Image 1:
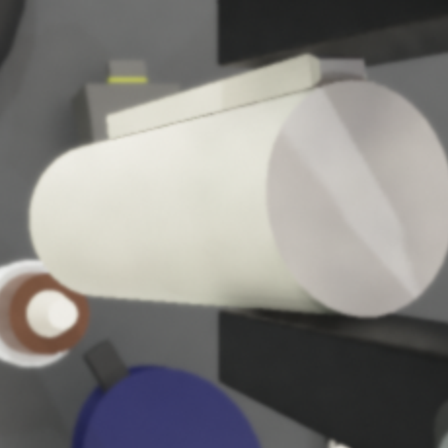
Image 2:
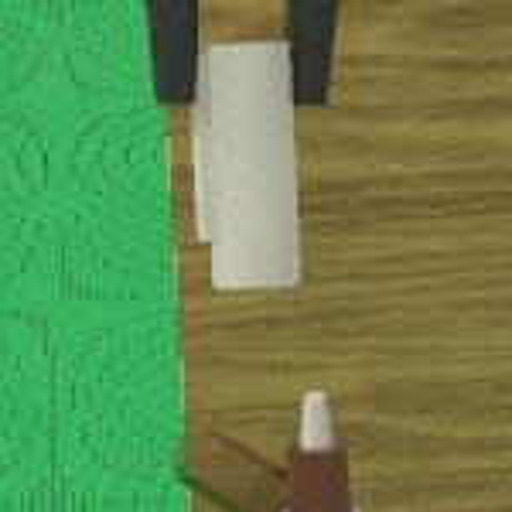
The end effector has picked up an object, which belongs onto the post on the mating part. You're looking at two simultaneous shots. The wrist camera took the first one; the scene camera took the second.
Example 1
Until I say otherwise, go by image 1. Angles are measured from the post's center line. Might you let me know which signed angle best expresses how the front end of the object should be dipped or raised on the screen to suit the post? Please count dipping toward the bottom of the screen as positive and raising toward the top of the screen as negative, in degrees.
+3°
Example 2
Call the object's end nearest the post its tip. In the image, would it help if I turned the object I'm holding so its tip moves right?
Yes
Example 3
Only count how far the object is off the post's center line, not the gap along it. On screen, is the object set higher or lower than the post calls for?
higher
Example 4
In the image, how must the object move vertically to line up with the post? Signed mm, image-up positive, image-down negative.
-10.7 mm
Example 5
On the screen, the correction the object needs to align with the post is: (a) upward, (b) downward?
(b) downward
